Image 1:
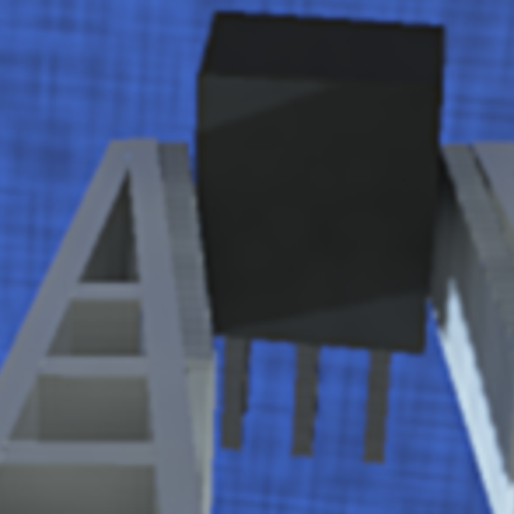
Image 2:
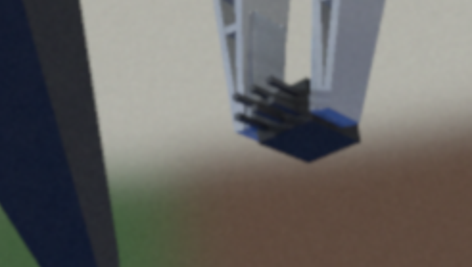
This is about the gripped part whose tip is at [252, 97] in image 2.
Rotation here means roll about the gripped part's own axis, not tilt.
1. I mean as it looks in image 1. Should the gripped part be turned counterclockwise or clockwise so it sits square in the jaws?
Counterclockwise
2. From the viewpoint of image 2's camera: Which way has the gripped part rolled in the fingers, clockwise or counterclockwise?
Counterclockwise
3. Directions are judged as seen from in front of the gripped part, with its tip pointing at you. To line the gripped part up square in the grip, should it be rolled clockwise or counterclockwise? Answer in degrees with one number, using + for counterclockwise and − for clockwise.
-9
